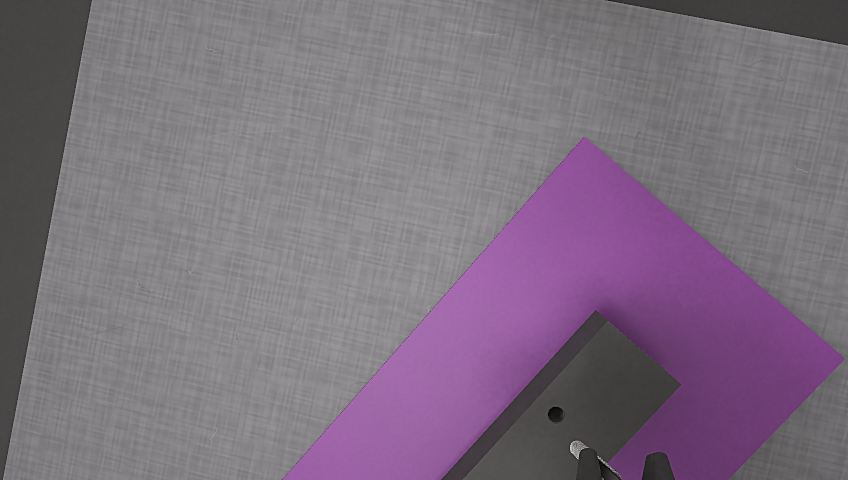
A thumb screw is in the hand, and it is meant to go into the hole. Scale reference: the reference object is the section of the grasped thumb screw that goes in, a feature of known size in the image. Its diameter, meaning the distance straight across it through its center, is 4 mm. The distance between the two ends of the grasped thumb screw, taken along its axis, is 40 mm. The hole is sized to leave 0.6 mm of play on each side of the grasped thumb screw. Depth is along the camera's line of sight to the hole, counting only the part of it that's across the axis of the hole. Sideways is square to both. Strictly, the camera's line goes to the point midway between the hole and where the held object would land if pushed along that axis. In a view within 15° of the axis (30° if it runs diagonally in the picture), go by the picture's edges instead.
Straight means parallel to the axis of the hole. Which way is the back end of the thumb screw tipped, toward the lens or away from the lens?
Toward the lens

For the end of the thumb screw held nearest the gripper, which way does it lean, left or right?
right

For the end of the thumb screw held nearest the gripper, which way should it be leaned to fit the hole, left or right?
left

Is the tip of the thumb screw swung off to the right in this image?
No.

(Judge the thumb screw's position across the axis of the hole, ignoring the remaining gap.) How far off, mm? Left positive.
-2.3 mm

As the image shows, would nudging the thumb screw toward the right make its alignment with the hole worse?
Yes

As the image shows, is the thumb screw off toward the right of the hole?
Yes

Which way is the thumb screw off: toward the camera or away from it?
Toward the camera, 1.8 mm.

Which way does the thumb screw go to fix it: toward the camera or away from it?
Away from the camera, 1.8 mm.

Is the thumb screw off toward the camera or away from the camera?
toward the camera
